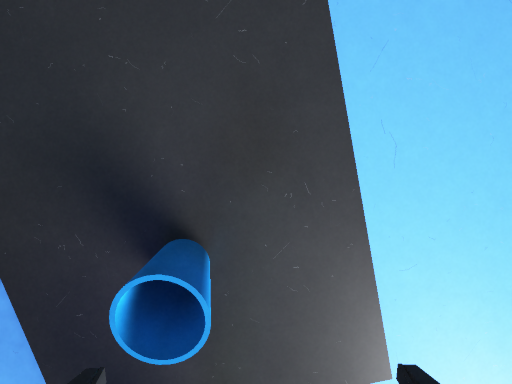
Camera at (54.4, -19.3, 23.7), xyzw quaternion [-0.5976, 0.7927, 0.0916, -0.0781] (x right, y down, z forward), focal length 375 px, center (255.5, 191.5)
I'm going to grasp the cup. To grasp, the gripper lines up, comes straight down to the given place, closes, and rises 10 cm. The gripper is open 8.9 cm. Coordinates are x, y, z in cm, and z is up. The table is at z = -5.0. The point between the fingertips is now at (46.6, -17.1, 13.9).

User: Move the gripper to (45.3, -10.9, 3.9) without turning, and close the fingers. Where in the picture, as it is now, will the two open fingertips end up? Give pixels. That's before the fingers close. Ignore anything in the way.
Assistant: (77, 295) and (231, 293)

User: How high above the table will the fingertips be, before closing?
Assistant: 8.9 cm

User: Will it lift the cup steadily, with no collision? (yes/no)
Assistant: no

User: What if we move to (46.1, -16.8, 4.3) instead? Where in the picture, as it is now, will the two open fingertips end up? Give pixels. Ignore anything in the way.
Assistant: (168, 259) and (328, 258)
